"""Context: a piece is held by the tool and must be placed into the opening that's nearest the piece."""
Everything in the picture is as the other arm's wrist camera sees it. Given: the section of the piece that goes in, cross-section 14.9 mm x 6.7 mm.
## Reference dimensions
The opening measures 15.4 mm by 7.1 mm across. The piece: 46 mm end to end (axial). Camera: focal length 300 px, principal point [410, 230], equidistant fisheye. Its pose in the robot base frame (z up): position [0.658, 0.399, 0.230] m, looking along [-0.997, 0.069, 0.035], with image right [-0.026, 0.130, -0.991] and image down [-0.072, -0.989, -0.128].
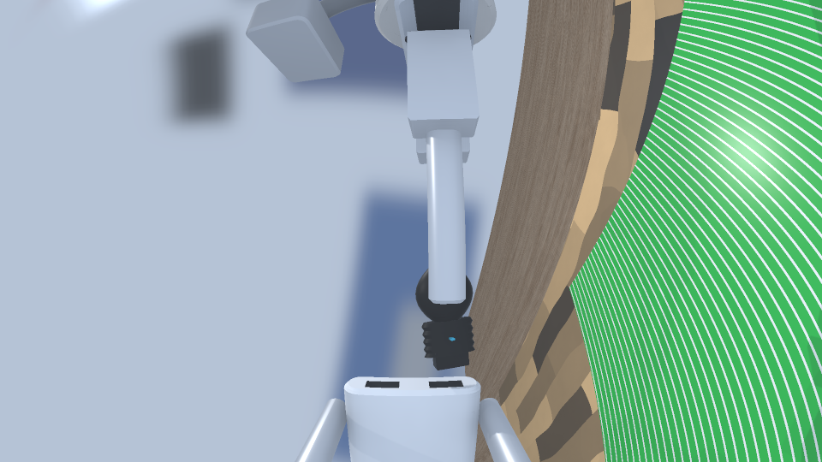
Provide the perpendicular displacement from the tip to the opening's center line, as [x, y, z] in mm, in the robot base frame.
[0.1, -0.3, 2.2]

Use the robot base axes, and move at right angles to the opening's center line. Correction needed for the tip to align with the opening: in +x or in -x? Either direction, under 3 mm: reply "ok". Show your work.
Move right ≈ -2.2 mm, along [0.10, 0.13, -0.99]
Move away from the camera ≈ -0.3 mm, along [-0.99, 0.01, -0.10]
x: -2.2 × 0.1 + -0.3 × -0.99 = 0.1 mm
Answer: ok

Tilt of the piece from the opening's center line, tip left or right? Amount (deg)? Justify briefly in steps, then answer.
Tip at [451, 366]
20 mm back along its center line: [447, 323]
If it were straight, that would be at [452, 324]
The difference has a component of 4.7 px left
At about 2.28 px/mm, that's 4.7 / 2.28 = 2.1 mm
Its back end leans asin(2.1 / 20) = 6° that way, so its tip points right
Answer: 6° right

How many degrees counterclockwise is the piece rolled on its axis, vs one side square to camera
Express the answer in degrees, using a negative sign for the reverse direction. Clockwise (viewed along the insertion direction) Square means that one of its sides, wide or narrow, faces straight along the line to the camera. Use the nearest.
14

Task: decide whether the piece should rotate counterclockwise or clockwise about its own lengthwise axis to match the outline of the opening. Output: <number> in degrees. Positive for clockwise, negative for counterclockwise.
8

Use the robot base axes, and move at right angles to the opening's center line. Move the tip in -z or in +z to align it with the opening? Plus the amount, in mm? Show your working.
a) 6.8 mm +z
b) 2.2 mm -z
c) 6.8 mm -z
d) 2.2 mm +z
Move right ≈ -2.2 mm, along [0.10, 0.13, -0.99]
Move away from the camera ≈ -0.3 mm, along [-0.99, 0.01, -0.10]
z: -2.2 × -0.99 + -0.3 × -0.1 = 2.2 mm
Answer: d

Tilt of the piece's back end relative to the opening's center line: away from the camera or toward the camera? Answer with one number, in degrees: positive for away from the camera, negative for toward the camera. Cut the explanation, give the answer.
5

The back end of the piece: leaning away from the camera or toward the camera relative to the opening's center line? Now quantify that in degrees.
5° away

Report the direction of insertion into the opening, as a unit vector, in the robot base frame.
[0.00, -0.99, -0.13]

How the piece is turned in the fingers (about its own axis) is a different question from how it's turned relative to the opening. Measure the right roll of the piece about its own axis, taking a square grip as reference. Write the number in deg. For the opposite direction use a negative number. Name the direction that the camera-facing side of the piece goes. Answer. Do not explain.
14
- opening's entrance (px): [445, 384]
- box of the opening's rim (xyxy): [428, 380, 463, 387]
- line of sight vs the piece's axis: 73°
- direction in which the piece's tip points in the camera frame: [0.10, 0.98, -0.16]
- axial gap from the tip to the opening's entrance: 9.1 mm
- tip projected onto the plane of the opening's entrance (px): [450, 383]
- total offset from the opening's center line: 2.2 mm
